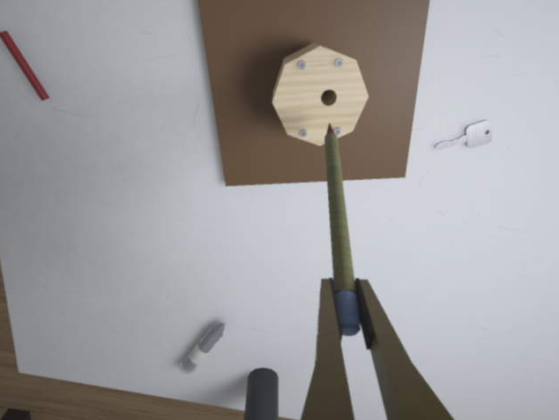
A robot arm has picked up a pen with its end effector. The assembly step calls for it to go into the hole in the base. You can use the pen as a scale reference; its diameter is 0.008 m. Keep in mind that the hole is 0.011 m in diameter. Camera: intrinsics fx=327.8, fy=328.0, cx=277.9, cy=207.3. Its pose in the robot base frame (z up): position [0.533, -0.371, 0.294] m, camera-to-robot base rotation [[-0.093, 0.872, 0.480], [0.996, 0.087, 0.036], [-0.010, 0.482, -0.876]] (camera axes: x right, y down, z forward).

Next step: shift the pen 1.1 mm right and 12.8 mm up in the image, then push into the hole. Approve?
No. Swing the pen's tail end 3.4 deg right and 13.8 deg up in the image, pivoting on its leading end. Then make that move, and slide it straight in.
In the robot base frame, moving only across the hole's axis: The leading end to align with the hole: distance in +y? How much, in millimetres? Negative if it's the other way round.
-0.1
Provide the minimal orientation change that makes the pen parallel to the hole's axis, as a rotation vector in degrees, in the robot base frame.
[-2, -14, 0]
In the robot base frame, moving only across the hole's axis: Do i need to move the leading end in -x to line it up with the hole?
Yes
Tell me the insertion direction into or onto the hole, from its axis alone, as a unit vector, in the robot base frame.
[0.00, 0.00, -1.00]
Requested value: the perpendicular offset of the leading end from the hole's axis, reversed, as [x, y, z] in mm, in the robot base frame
[-12.8, -0.1, 0.0]
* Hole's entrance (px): [328, 97]
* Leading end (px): [329, 123]
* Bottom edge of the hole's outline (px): [328, 106]
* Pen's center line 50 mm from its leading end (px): [333, 168]
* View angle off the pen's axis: 28.4 deg
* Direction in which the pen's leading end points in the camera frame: [0.07, -0.68, 0.73]
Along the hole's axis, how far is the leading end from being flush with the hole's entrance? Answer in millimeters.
Can't tell exactly when looking along the axis: probably 0 to 26 mm. A side view would settle it.
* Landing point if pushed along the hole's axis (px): [326, 116]
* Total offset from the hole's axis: 12.8 mm
